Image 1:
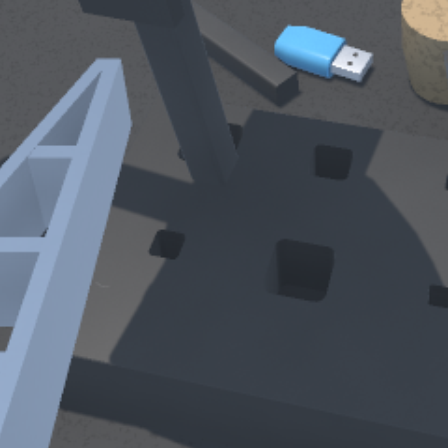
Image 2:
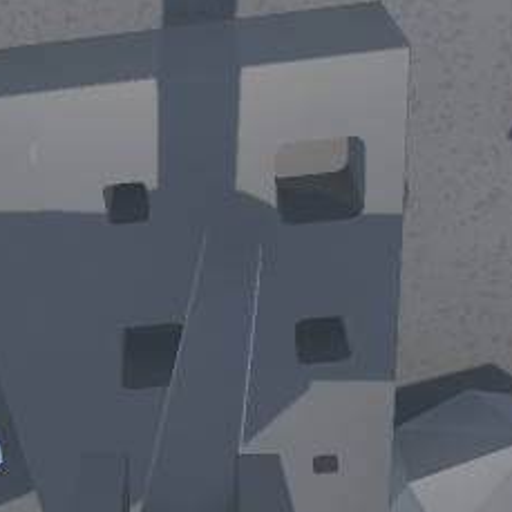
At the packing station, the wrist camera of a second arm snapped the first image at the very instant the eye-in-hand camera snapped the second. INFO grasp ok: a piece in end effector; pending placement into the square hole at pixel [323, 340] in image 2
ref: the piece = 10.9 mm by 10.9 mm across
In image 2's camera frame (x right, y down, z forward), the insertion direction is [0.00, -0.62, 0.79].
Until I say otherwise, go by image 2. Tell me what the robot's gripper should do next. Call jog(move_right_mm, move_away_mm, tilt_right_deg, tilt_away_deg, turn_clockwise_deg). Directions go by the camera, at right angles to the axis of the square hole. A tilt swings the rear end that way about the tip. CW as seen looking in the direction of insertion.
jog(15.6, 31.5, 6, 5, -7)
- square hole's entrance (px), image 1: (330, 162)
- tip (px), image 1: (214, 167)
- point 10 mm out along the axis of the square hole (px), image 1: (330, 140)
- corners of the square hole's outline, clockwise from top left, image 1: (315, 143), (354, 150), (346, 181), (306, 174)
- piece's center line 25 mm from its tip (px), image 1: (196, 114)
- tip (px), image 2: (232, 260)
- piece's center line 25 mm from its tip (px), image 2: (220, 327)
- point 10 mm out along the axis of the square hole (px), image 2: (329, 367)
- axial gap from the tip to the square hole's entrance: 0.012 m
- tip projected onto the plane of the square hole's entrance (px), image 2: (229, 230)
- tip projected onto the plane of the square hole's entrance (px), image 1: (218, 193)
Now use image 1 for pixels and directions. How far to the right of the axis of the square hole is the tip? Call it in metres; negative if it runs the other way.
-0.034
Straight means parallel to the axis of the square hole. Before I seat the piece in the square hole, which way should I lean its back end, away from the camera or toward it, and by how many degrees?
Away from the camera, by 5 degrees.
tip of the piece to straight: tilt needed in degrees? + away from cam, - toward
-5°
